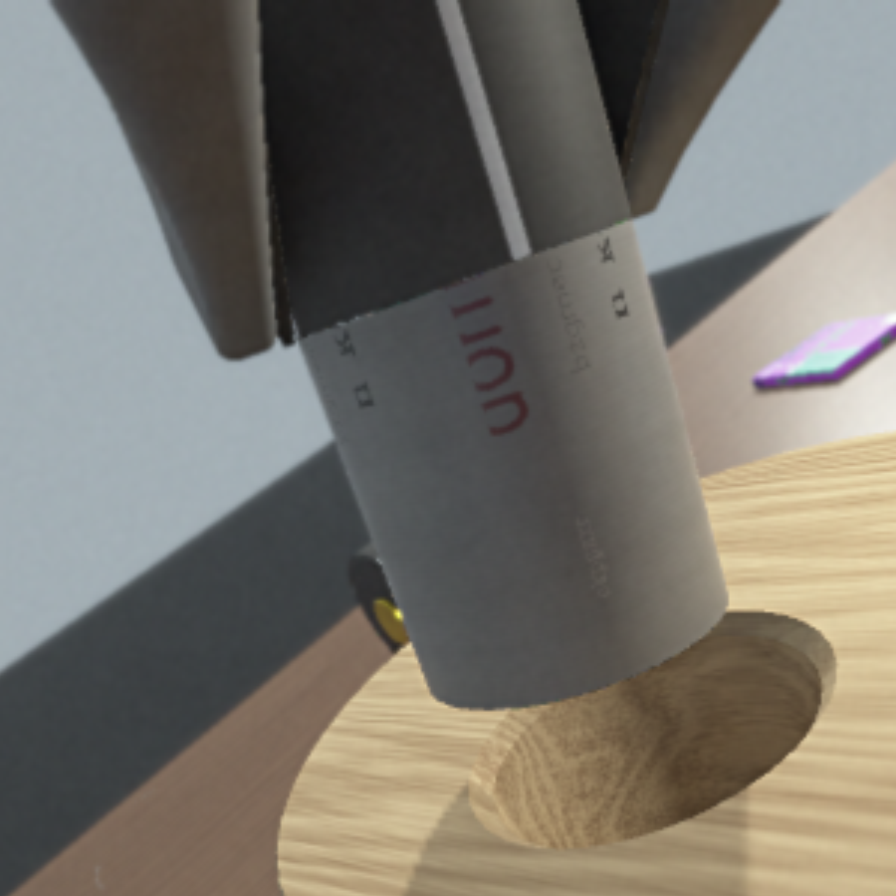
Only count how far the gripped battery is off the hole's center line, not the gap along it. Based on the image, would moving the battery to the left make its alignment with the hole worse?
Yes

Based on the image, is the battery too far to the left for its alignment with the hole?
Yes

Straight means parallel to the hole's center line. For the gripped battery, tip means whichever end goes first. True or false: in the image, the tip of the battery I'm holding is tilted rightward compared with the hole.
False

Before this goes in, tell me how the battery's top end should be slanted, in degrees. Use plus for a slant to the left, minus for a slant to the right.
+7°

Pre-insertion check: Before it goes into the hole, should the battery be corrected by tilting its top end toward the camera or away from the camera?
Its top end should be tilted 5° toward the camera.

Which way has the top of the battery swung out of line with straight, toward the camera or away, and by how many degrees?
Away from the camera, 5°

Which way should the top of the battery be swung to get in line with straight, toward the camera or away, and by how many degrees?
Toward the camera, 5°

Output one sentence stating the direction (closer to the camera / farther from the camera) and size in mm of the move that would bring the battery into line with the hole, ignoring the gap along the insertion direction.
Move it 7.4 mm closer to the camera.
